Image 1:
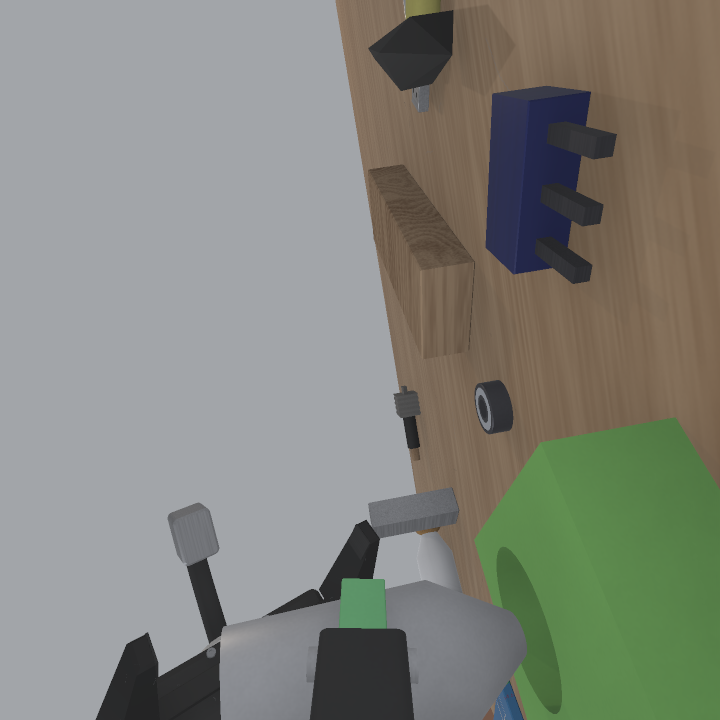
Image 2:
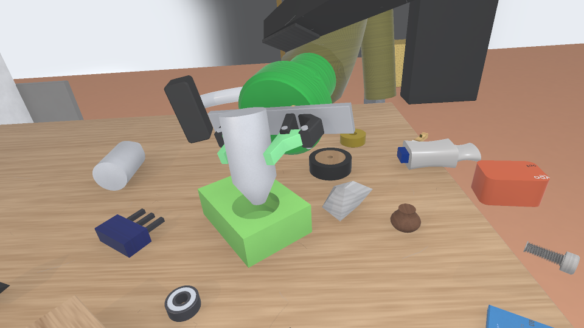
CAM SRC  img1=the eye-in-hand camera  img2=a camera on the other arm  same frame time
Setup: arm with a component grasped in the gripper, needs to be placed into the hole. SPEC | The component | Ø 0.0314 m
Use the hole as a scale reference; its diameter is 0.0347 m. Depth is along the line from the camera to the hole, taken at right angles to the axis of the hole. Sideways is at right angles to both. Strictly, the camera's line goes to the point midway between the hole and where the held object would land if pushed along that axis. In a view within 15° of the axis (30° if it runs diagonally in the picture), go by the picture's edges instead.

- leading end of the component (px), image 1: (514, 633)
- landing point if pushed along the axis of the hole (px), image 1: (524, 631)
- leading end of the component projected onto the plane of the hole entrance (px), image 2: (259, 204)
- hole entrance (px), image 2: (255, 203)
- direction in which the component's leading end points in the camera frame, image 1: [0.97, -0.11, 0.23]

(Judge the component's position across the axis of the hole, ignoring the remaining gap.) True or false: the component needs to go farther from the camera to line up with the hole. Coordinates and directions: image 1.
False

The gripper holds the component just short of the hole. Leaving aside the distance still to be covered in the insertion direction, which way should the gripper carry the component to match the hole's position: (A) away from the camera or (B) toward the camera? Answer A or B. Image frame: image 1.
B
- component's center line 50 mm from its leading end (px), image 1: (307, 690)
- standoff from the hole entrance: 2.4 mm

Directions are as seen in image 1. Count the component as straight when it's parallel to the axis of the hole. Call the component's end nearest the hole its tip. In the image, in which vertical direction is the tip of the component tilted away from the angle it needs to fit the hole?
Up

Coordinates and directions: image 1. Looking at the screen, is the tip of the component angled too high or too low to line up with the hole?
Too high
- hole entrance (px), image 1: (524, 623)
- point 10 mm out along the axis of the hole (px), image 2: (254, 192)
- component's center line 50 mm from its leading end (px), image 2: (246, 135)
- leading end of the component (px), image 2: (258, 201)

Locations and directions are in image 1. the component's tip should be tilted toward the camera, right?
yes

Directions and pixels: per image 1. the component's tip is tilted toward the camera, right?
no
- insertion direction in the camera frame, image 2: [0.06, 0.87, 0.49]
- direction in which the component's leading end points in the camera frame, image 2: [0.13, 0.94, 0.32]
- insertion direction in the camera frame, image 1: [0.98, -0.17, 0.06]
